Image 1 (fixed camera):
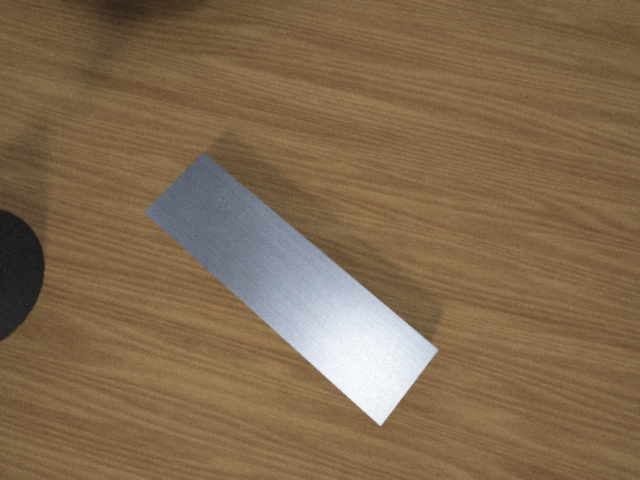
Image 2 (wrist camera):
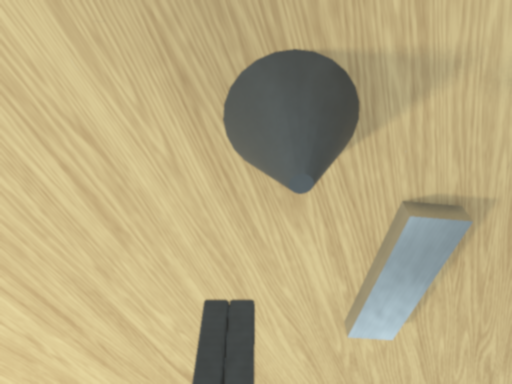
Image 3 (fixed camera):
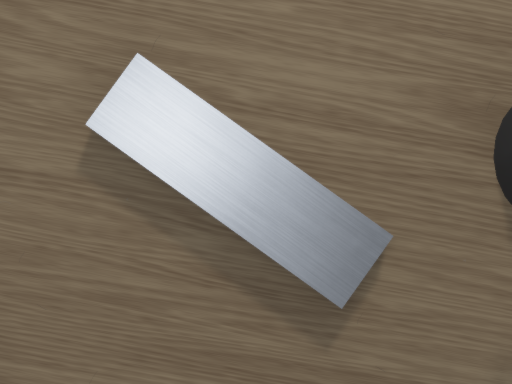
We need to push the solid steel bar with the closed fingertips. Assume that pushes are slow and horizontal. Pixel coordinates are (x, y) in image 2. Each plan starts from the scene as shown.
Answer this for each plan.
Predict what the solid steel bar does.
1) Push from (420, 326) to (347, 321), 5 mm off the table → It slides, and turns clockwise by about 30° (seen from above).
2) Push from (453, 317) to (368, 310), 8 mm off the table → It slides, and turns clockwise by about 25° (seen from above).
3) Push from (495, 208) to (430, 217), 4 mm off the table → It slides, and turns counterclockwise by about 15° (seen from above).
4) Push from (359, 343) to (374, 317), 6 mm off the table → It slides along with almost no turn.
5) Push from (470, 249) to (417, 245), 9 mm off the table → It slides, and turns counterclockwise by about 20° (seen from above).
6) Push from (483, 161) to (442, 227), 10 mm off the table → It slides along with almost no turn.
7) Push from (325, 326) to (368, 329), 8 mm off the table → It slides, and turns counterclockwise by about 15° (seen from above).
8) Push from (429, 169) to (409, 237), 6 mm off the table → It slides along with almost no turn.
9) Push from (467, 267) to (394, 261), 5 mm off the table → It slides, and turns counterclockwise by about 25° (seen from above).
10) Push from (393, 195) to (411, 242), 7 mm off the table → It slides, and turns clockwise by about 10° (seen from above).
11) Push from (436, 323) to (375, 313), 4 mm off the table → It slides, and turns clockwise by about 15° (seen from above).
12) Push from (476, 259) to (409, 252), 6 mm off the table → It slides, and turns counterclockwise by about 20° (seen from above).
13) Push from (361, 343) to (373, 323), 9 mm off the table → It slides along with almost no turn.
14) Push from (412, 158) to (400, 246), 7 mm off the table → It slides along with almost no turn.
